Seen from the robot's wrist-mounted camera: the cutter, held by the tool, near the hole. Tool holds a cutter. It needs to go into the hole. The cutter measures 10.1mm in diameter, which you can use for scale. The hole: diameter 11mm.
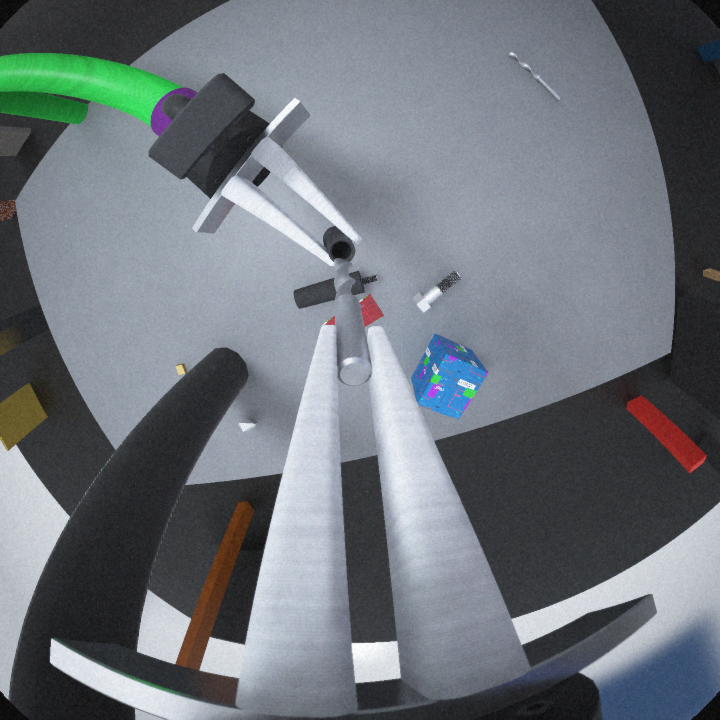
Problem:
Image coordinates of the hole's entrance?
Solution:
(341, 251)

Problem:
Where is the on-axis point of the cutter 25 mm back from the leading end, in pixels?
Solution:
(344, 278)

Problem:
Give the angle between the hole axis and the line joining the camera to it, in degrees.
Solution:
15

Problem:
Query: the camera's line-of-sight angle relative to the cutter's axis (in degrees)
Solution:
18

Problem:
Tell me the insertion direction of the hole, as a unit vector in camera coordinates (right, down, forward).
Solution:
[-0.15, -0.56, 0.82]

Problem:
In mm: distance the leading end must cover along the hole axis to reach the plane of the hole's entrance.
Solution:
Can't tell exactly when looking along the axis: about 0 to 14 mm. A look from the side would settle it.

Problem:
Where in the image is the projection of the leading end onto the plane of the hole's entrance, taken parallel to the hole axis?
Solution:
(342, 261)

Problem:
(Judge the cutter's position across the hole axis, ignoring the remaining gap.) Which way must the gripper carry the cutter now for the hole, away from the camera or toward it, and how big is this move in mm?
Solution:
Toward the camera, 6 mm.

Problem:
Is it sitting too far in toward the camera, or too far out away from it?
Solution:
Too far out away from it
